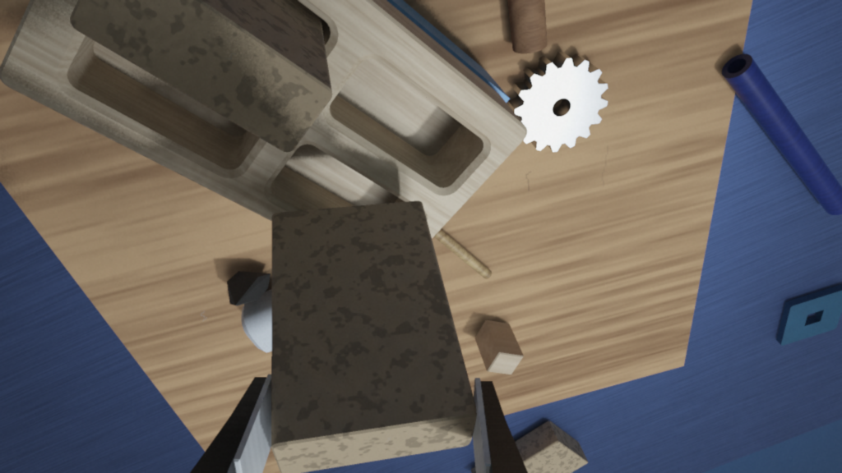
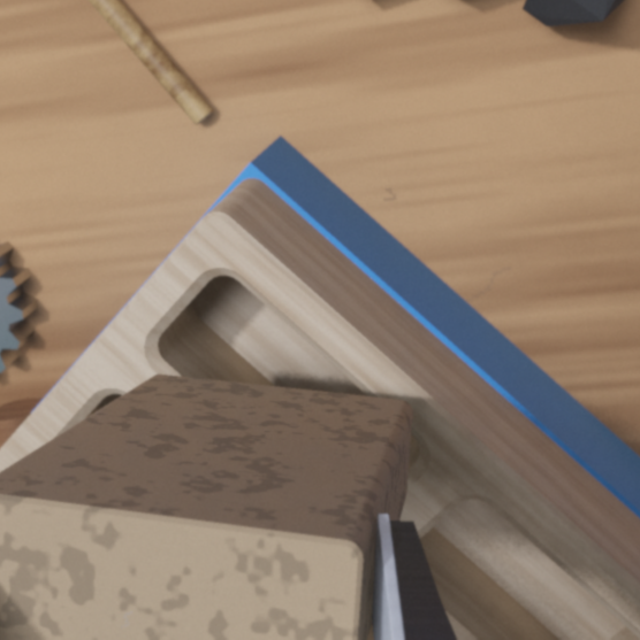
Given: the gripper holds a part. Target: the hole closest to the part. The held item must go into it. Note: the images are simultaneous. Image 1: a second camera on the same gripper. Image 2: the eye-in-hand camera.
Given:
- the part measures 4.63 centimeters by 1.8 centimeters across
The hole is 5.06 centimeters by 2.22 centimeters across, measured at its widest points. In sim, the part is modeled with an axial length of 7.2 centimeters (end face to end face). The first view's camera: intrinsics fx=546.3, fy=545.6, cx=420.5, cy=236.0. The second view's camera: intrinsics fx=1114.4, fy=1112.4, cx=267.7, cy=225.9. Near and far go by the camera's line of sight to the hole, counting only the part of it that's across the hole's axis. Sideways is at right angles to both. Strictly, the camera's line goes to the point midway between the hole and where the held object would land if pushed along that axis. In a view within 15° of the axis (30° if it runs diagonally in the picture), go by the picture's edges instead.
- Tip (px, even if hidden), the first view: (349, 225)
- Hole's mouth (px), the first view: (349, 206)
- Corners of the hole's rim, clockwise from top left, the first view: (303, 142), (426, 217), (388, 259), (265, 194)
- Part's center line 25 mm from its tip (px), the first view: (357, 287)
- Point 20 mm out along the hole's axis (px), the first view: (355, 240)
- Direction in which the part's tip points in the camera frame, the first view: [-0.18, -0.73, 0.66]
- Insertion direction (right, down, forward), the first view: [-0.19, -0.58, 0.80]
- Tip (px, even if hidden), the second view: (275, 437)
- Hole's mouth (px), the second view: (284, 402)
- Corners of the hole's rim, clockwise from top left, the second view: (219, 269), (428, 455), (347, 530), (145, 351)
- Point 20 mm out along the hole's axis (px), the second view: (261, 451)
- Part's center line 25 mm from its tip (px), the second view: (243, 477)
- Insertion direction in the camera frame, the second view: [0.21, -0.26, 0.94]
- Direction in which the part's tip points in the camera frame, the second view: [0.20, -0.06, 0.98]
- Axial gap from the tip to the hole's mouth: 12.8 mm
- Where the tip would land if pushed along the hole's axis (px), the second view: (290, 406)
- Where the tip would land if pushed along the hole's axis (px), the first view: (346, 204)

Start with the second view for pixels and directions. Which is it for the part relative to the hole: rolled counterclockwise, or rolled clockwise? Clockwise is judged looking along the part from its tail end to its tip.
Counterclockwise

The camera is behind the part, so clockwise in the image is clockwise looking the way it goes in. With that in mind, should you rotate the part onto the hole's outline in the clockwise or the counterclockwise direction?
Rotate it in the clockwise direction.

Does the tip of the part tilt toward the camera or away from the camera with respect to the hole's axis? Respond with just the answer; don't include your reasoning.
Away

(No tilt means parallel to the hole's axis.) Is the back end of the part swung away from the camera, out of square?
No

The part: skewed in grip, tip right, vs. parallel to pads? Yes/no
Yes

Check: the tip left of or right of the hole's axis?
Right

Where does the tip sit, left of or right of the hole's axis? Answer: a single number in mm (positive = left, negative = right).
-1.2

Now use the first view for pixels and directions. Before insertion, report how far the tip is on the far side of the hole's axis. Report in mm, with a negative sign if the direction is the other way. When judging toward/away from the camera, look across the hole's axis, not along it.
-0.8
